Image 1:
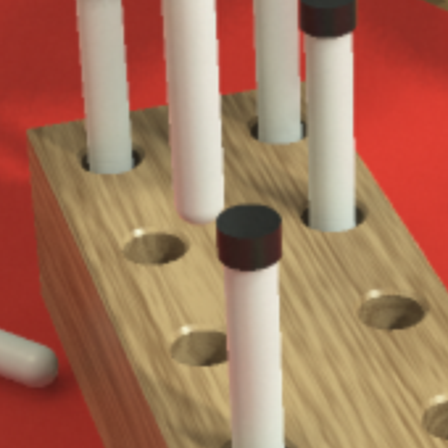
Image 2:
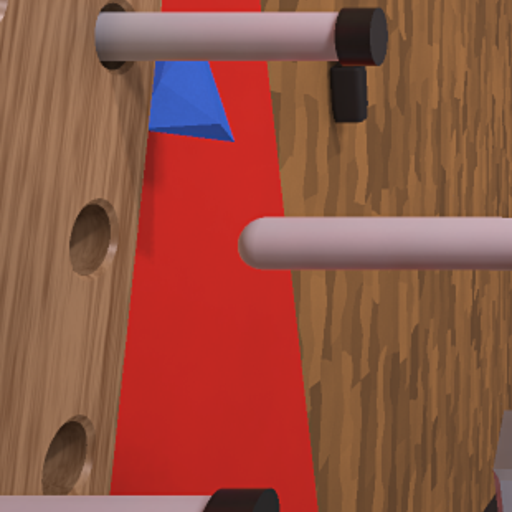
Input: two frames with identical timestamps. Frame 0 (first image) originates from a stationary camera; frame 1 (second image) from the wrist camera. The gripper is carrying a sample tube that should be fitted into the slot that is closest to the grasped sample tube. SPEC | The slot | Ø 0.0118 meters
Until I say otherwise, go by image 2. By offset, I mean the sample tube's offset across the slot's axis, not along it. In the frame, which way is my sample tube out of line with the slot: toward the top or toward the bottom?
bottom
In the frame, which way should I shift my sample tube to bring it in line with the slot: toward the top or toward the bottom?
top
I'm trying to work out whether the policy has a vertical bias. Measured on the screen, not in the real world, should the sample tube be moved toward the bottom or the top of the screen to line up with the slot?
Top
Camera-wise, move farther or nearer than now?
Farther
